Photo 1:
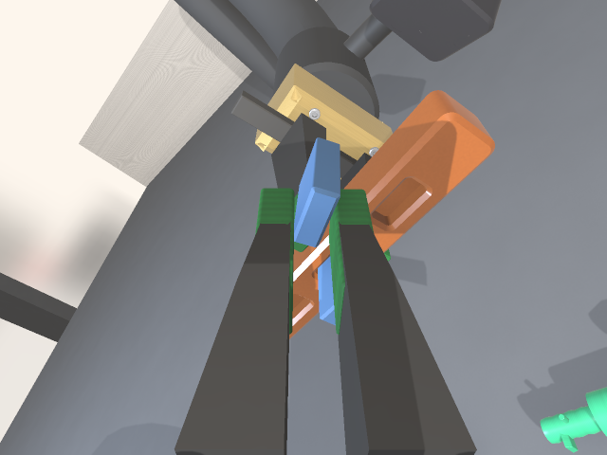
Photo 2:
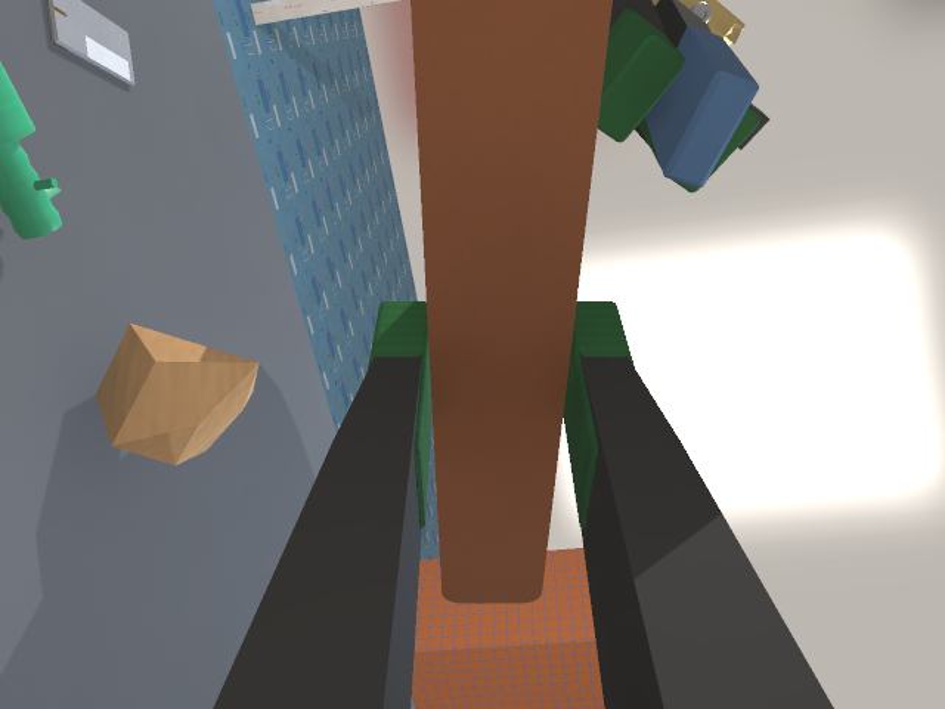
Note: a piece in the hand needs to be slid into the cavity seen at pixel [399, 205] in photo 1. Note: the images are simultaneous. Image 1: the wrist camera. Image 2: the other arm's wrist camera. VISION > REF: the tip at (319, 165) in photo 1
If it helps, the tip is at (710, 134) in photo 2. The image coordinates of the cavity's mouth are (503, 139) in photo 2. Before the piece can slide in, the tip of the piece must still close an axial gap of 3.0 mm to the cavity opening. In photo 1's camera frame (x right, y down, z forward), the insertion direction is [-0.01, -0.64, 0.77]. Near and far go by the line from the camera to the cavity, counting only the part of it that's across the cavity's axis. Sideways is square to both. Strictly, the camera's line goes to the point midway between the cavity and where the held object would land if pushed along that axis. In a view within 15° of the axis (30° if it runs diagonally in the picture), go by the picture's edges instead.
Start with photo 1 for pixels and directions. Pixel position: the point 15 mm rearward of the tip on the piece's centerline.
(316, 195)

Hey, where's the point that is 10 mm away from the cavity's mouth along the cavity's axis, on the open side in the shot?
(405, 226)

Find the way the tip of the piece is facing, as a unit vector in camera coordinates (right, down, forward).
[0.07, -0.60, 0.79]

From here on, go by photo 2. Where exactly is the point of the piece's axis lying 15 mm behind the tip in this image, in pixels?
(692, 99)

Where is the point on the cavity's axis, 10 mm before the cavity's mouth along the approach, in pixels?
(500, 113)

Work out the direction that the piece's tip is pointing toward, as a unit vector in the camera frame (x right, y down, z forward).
[-0.08, 0.63, -0.77]

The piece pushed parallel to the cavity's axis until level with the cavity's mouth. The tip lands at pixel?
(716, 143)

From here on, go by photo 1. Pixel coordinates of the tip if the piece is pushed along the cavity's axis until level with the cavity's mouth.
(318, 159)

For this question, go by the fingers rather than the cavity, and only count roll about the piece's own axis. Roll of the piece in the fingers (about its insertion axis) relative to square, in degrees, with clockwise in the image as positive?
16°

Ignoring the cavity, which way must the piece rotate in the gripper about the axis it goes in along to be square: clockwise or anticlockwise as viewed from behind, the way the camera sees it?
anticlockwise

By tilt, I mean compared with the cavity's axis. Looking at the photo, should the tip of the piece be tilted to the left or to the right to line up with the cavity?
To the left.

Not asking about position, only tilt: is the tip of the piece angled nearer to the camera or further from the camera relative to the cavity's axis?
Further

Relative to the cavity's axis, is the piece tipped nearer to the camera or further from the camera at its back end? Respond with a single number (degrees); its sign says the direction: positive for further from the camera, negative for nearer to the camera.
-4

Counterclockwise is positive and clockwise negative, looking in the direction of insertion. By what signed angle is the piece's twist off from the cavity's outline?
+17°

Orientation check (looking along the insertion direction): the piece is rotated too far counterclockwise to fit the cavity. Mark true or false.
True

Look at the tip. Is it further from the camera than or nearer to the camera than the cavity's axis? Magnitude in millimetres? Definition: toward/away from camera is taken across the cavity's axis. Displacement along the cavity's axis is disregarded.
21 mm nearer

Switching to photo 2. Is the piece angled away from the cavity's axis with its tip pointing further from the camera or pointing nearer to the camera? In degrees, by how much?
2° nearer
